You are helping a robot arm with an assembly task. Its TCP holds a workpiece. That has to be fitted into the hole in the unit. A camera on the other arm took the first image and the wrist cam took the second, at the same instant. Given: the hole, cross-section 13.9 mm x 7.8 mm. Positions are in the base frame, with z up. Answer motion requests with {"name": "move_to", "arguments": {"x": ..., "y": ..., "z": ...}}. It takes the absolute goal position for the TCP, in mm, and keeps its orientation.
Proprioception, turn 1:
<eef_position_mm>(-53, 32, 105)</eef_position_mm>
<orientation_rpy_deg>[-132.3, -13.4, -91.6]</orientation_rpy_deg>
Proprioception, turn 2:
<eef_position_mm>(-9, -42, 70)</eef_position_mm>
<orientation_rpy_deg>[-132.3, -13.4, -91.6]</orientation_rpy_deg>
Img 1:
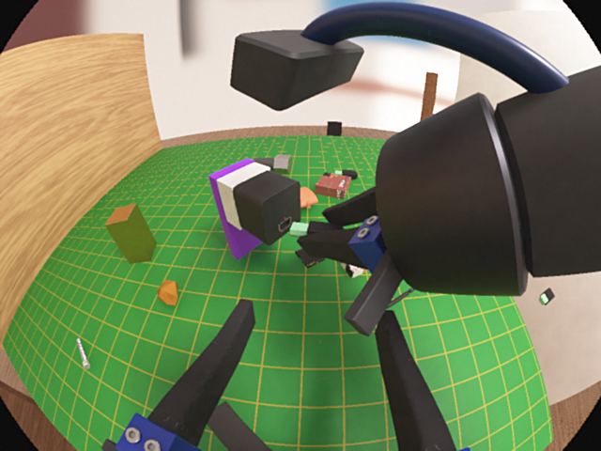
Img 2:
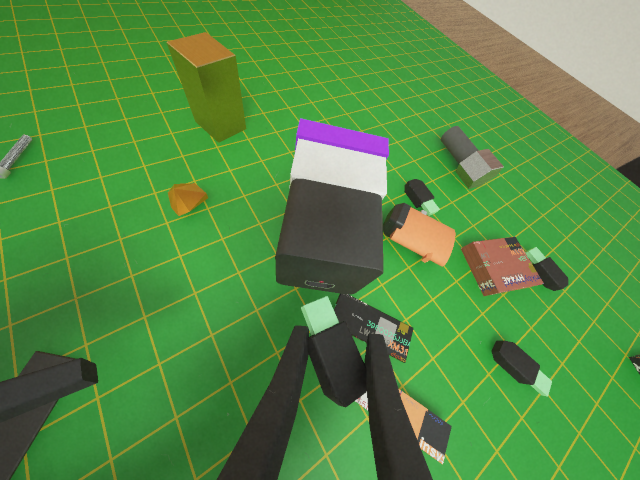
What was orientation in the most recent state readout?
[-132.3, -13.4, -91.6]

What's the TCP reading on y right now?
-42 mm

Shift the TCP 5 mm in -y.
{"name": "move_to", "arguments": {"x": -9, "y": -47, "z": 70}}

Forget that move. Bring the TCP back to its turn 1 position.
{"name": "move_to", "arguments": {"x": -53, "y": 32, "z": 105}}
